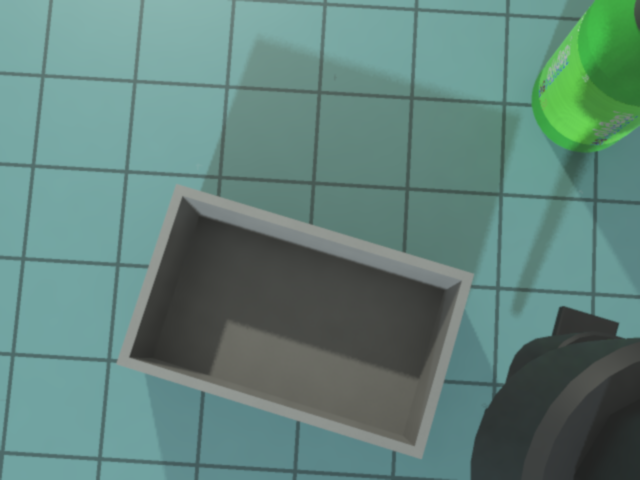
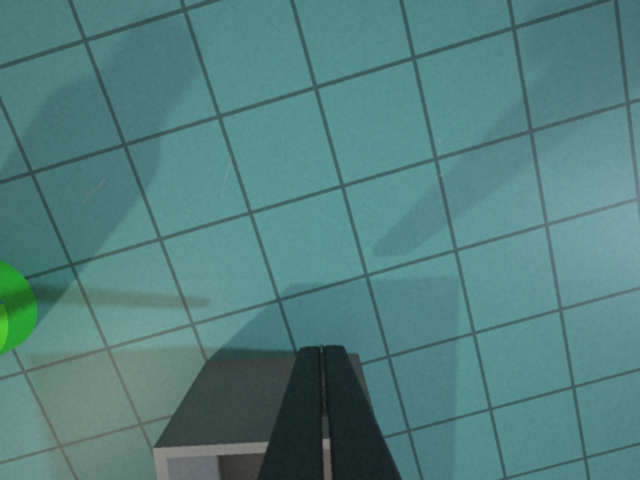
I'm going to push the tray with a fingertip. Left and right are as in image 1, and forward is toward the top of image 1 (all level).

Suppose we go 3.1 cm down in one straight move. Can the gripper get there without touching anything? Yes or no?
Yes
